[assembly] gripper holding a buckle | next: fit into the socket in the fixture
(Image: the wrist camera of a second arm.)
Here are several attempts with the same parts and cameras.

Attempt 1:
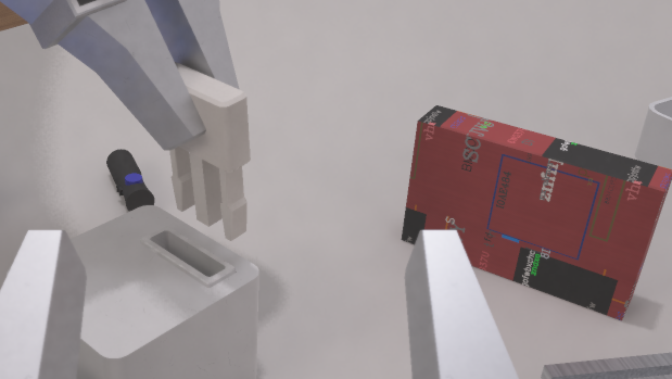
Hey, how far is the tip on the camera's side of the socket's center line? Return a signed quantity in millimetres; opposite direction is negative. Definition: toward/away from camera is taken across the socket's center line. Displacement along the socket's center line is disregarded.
-5.6
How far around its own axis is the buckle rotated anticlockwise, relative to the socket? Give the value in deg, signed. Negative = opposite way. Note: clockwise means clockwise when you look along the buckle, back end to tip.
0
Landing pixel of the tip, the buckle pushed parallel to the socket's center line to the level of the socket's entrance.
(211, 241)
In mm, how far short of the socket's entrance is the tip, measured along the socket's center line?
8.7 mm

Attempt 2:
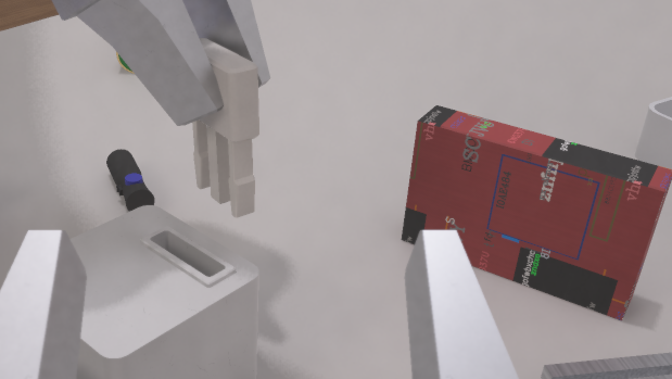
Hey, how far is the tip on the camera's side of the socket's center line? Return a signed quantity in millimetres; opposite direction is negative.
-12.4
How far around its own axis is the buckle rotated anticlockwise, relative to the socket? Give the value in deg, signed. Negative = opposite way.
-13
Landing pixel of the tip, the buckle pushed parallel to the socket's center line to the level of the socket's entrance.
(224, 230)
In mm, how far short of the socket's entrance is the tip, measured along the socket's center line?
12.2 mm

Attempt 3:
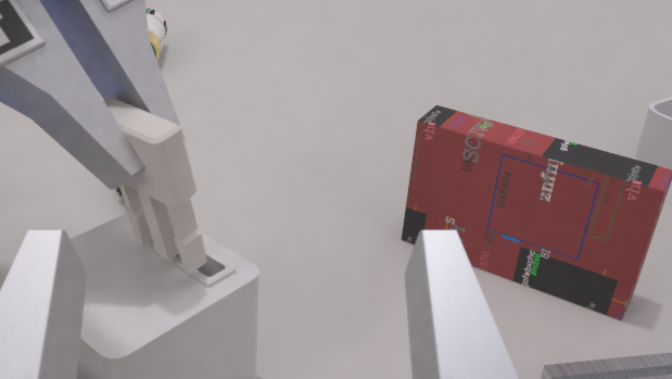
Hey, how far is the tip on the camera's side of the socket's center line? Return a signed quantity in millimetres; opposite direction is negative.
3.8
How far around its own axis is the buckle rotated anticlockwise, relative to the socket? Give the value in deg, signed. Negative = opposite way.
0
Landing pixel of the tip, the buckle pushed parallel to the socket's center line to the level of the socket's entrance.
(172, 260)
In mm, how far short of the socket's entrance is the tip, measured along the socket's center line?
3.3 mm

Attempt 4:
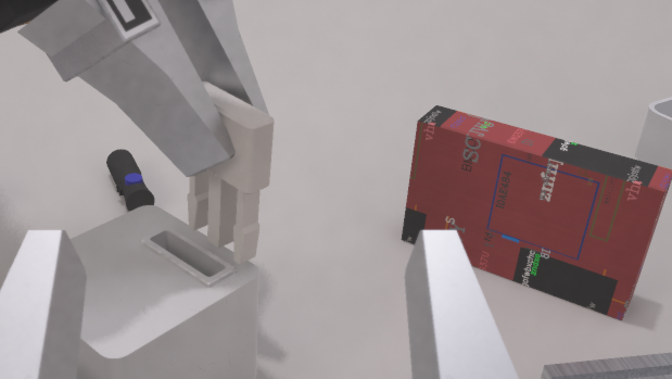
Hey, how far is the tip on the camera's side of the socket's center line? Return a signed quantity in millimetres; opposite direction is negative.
-3.1
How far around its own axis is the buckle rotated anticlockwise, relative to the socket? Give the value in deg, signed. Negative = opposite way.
-4
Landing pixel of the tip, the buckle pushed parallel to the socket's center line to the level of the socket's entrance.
(221, 246)
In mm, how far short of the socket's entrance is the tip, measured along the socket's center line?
1.9 mm

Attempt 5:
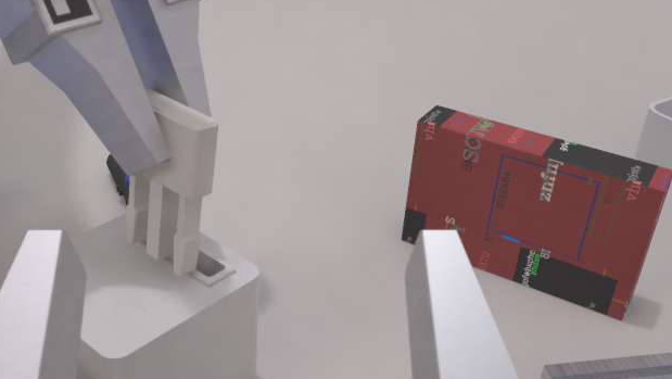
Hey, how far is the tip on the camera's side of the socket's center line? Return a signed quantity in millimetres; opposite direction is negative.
2.4
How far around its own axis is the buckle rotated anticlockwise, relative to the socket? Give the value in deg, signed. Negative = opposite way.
0
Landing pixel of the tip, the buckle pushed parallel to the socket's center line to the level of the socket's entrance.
(160, 258)
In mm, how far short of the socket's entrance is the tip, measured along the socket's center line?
1.6 mm

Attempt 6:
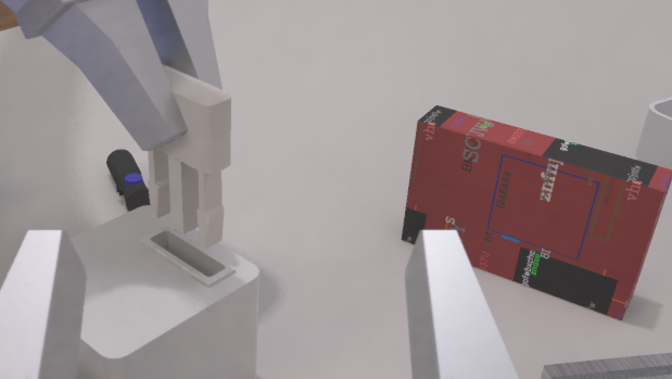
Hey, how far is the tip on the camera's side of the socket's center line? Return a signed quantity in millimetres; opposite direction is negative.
0.0
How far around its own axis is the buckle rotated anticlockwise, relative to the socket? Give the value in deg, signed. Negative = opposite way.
0
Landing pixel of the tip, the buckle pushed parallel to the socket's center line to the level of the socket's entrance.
(186, 252)
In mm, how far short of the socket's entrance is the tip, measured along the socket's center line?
9.5 mm

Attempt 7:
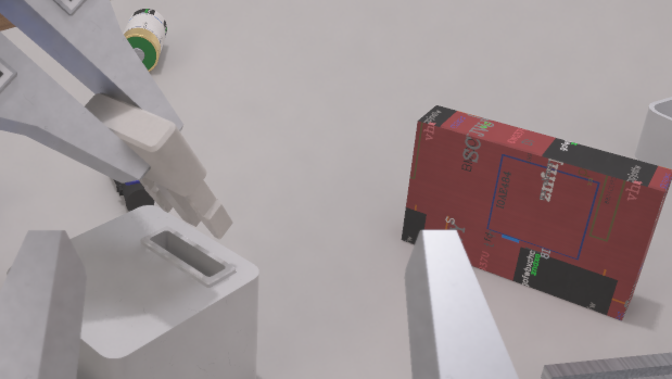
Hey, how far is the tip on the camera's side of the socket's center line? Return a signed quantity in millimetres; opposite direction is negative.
-2.9
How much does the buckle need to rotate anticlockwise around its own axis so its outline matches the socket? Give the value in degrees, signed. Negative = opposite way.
-3
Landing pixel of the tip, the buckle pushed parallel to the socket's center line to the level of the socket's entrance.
(197, 247)
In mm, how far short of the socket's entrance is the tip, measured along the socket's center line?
11.9 mm

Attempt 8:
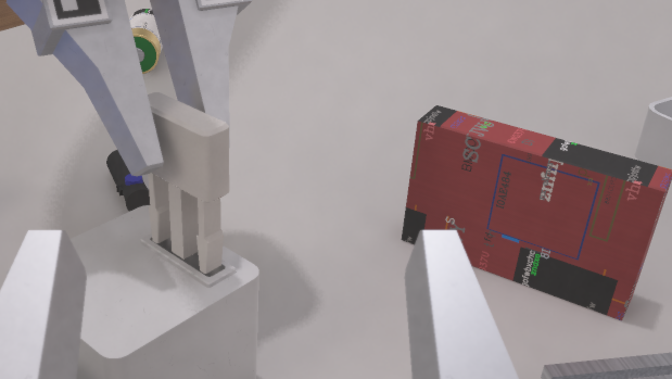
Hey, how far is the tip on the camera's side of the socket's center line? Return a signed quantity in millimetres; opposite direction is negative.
0.1
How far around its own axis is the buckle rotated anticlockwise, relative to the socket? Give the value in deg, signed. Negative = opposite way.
0
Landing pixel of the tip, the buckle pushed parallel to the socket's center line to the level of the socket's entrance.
(186, 252)
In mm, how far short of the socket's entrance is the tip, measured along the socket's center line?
0.3 mm
